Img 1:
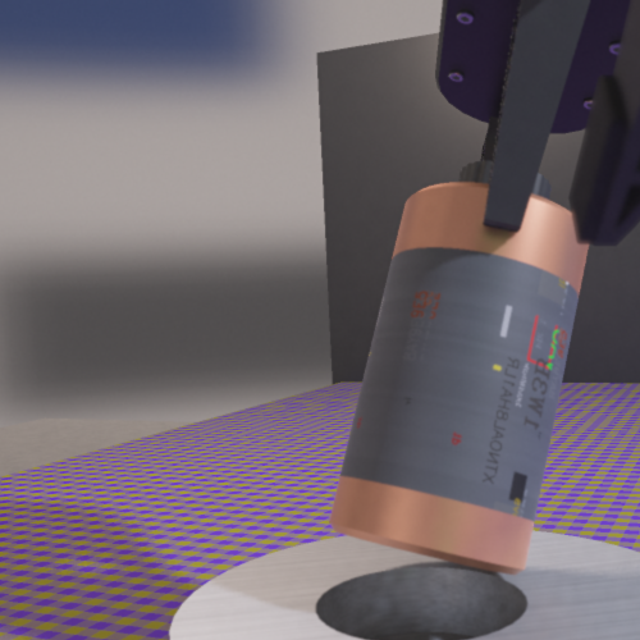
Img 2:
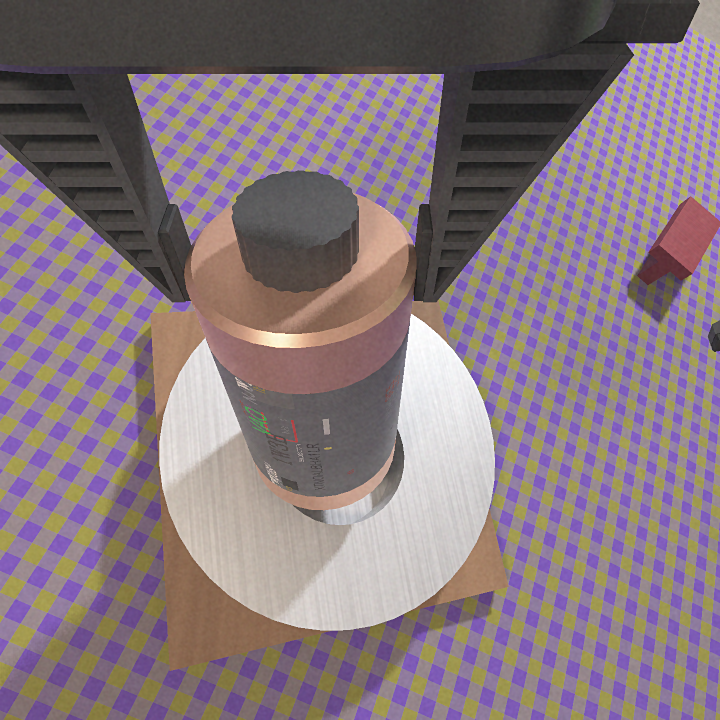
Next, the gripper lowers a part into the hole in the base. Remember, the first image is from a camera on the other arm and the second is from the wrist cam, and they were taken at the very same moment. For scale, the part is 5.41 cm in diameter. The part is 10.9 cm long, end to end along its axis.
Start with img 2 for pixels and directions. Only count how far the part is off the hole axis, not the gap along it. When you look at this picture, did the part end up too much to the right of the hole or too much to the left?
left
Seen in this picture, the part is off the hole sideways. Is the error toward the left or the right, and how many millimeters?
Toward the left, 9 mm
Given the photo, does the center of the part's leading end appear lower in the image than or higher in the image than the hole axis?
higher
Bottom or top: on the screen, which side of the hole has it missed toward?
top
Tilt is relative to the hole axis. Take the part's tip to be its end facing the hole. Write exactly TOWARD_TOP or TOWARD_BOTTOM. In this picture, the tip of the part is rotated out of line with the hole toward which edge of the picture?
TOWARD_BOTTOM
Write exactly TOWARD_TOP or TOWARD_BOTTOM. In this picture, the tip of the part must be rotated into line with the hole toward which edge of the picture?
TOWARD_TOP
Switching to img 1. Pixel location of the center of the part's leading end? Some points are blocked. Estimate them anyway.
[424, 552]
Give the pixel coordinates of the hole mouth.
[420, 601]
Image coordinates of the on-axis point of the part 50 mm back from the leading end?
[462, 375]
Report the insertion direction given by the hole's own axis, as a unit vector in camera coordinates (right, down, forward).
[0.04, 1.00, 0.07]
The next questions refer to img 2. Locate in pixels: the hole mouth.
[340, 453]
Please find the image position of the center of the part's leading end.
[324, 443]
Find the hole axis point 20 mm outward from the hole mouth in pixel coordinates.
[352, 444]
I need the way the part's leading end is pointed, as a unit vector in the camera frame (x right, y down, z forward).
[0.00, 0.59, 0.81]
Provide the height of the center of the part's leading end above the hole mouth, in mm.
10 mm
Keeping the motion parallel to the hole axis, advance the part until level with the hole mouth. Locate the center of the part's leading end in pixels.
[319, 448]
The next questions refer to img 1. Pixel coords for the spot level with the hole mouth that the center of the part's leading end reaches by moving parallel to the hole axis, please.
[425, 589]
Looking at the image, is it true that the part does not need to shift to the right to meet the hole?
Yes
